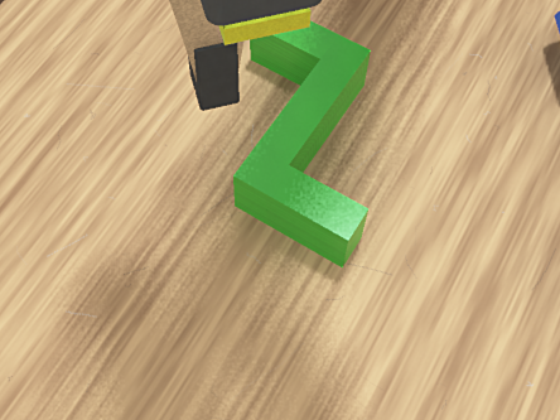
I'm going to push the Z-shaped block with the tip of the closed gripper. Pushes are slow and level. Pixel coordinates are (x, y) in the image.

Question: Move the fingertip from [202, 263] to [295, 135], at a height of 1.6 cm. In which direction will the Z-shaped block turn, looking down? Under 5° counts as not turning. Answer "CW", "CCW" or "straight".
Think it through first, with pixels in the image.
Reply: In the image, it goes mostly up.
The center of mass is at [303, 127].
The push's line passes through the center of mass.
Pushing up, through the center of mass, slides it with almost no turn.
Answer: straight
